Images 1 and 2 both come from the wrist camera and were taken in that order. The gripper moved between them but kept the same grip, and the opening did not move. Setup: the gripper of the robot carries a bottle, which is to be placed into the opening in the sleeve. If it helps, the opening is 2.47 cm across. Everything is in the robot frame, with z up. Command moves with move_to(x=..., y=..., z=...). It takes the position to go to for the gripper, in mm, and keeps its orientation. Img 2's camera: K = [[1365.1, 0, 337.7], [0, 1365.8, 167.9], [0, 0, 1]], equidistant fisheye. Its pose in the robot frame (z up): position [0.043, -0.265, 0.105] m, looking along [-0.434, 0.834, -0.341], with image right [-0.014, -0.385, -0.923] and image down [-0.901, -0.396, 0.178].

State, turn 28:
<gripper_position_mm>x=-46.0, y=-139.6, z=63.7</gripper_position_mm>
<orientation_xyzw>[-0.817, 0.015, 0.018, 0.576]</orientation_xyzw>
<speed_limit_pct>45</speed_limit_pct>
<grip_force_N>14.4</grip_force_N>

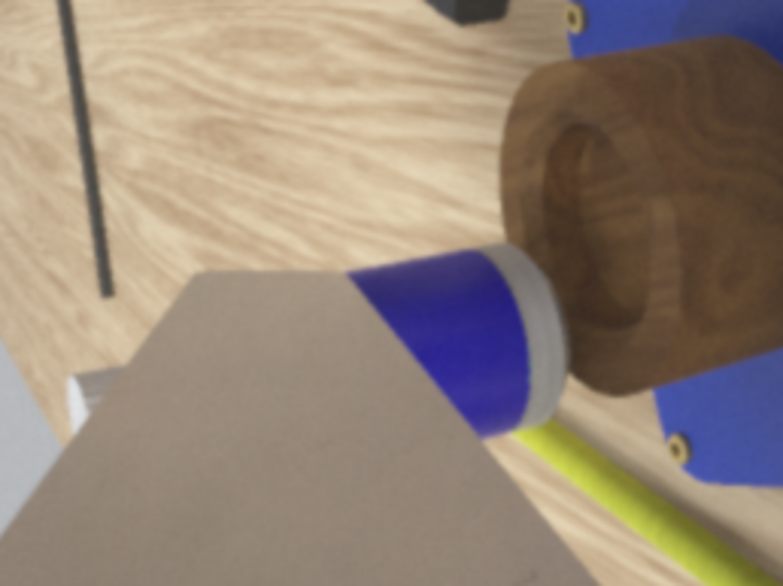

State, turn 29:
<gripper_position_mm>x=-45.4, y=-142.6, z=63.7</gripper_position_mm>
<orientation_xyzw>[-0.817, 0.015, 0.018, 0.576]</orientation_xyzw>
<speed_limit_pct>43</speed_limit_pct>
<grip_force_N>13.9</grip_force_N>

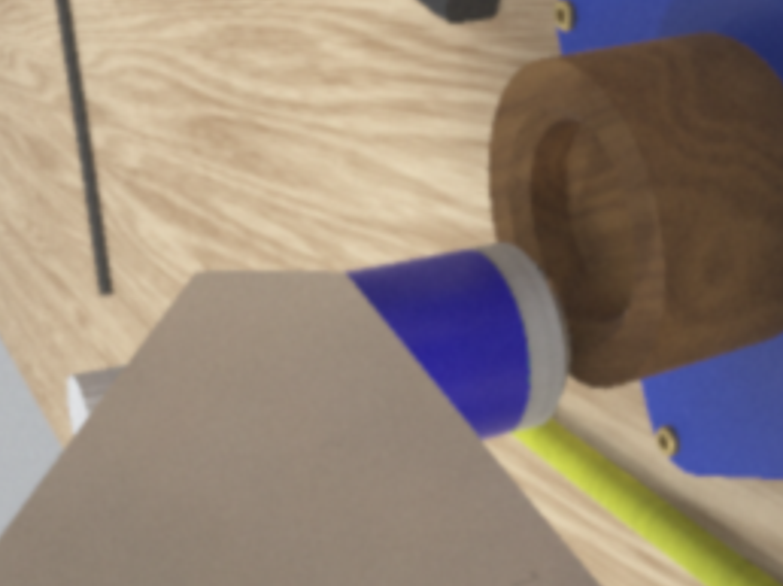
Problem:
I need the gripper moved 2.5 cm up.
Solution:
move_to(x=-45.4, y=-142.6, z=88.7)
